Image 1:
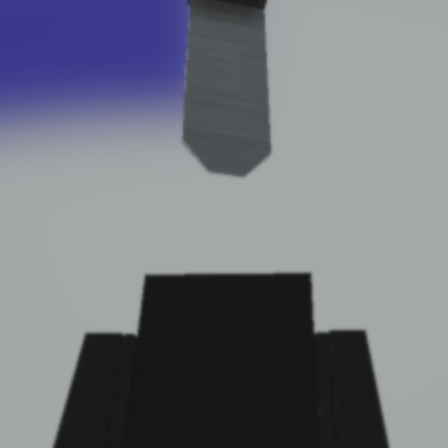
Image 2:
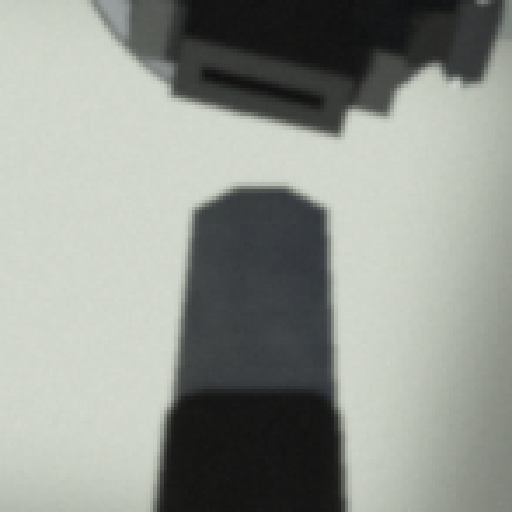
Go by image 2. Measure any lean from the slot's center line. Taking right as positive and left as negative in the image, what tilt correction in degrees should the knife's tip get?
1.6°

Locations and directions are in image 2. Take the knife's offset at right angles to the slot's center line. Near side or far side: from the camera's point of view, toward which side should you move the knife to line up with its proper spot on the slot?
Near side

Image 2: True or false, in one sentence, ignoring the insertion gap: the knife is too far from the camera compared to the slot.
True, it is too far from the camera.

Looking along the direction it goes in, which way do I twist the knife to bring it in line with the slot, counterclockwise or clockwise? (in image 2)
Twist it 14.0° clockwise.

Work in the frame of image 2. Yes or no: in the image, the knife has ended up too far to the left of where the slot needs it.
No
